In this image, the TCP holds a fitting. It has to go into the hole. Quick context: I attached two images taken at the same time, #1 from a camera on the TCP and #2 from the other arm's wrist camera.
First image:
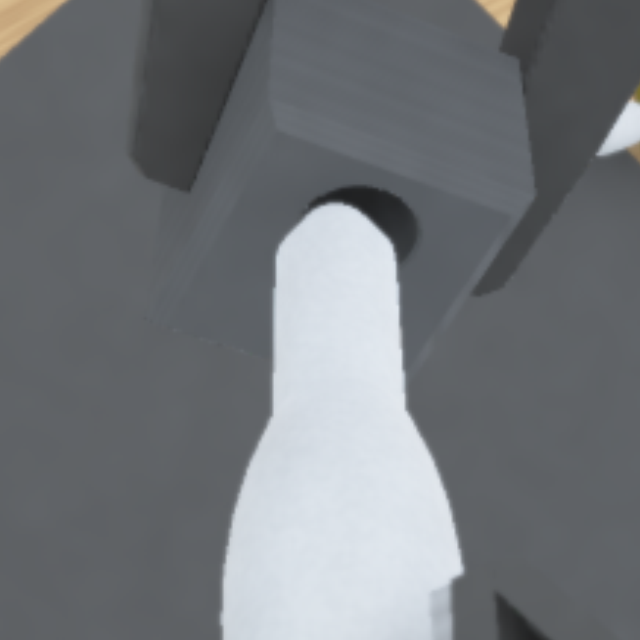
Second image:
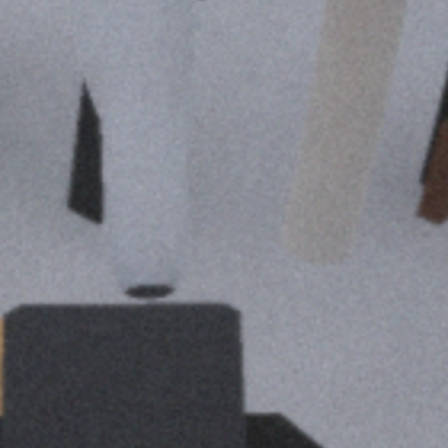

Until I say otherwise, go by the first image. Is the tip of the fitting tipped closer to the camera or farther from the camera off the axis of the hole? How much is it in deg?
farther, 1 deg
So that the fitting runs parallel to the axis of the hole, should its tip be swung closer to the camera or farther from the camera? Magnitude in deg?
closer, 1 deg
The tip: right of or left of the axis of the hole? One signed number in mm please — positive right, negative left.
-2
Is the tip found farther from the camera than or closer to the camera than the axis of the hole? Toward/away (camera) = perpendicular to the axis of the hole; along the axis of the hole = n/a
closer
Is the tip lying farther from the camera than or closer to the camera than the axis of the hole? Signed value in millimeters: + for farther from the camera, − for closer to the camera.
-3
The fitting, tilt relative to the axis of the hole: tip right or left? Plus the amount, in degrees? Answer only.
left, 2 deg
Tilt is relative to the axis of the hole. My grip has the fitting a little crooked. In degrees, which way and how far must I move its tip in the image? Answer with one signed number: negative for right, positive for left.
-2°
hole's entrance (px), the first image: (358, 234)
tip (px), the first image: (334, 230)
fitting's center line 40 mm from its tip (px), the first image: (344, 615)
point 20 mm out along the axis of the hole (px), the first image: (358, 401)
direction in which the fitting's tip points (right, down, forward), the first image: [-0.08, -0.55, 0.83]
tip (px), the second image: (149, 291)
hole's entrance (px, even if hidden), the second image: (122, 323)
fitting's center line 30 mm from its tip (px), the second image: (138, 64)
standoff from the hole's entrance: 3 mm
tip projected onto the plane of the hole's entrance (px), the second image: (150, 318)
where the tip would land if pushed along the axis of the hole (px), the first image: (335, 206)
